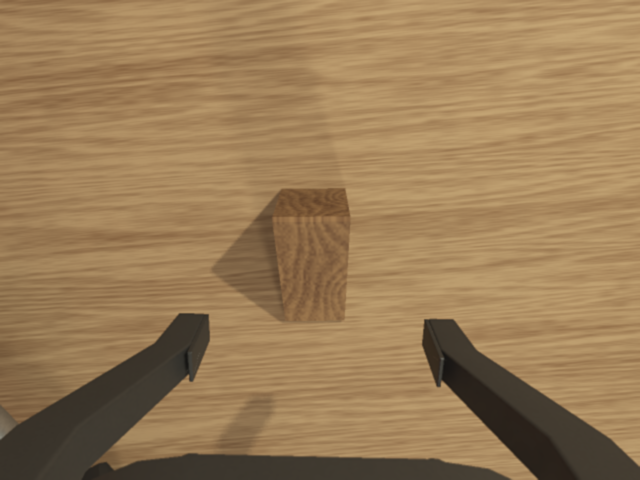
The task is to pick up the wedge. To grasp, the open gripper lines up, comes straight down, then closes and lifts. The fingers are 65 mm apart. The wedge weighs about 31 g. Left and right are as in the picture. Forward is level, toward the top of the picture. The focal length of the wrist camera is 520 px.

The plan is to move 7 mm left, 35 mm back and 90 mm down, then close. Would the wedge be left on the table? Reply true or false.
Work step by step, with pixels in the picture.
Open fingertips: [237, 302] and [370, 305]
Their height above the table: 6 mm
Way in: clear.
The fingers overlap it by 8 mm from their tips.
Width at the pads: 29 mm
Once gripped, the pads press on it head-on.
Weight: about 31 g
Center of mass: [313, 248], 33 mm horizontally from the middle of where it's gripped
The pads can hold that.
Answer: false

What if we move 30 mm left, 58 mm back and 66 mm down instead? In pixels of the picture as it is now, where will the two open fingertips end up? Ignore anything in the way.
[183, 370] and [323, 373]

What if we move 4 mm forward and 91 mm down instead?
[249, 226] and [387, 229]

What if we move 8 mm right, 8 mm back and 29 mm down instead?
[249, 307] and [428, 311]

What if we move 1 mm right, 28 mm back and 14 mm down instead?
[226, 379] and [412, 383]
